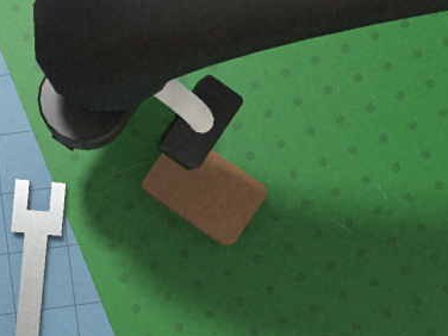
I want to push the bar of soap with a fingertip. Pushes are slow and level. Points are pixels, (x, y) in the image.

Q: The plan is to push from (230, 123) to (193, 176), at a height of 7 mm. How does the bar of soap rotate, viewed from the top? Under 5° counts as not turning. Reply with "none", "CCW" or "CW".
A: CCW
